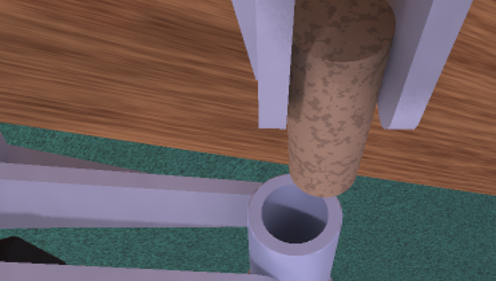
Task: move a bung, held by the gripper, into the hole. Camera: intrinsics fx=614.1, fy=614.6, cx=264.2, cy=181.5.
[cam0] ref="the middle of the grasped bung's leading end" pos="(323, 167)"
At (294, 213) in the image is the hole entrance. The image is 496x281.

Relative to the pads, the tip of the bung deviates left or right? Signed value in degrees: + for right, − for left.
1
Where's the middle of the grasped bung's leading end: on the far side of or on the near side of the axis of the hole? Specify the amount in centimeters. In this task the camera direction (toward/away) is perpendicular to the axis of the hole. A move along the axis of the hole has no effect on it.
Near side, 0.1 cm
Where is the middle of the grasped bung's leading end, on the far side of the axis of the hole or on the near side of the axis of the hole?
Near side
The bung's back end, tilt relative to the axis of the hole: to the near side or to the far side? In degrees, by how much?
Near side, 1°
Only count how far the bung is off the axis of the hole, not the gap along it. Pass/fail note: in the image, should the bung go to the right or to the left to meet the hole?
To the left
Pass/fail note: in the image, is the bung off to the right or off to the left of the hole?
Off to the right
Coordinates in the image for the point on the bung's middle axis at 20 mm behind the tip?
(330, 106)
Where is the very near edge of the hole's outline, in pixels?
(291, 243)
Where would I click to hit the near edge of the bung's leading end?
(320, 197)
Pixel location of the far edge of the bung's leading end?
(326, 139)
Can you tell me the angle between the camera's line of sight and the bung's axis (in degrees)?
32°
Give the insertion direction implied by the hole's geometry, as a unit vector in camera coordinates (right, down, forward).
[0.00, 0.51, 0.86]
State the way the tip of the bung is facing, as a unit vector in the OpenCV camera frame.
[0.02, 0.51, 0.86]
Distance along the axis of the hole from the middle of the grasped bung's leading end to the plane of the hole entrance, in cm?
2.3 cm
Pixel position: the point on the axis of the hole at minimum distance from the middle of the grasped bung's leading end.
(299, 159)
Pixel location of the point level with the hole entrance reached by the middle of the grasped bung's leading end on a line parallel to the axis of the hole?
(315, 220)
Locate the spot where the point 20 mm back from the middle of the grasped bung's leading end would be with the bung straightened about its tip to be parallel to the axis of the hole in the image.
(332, 106)
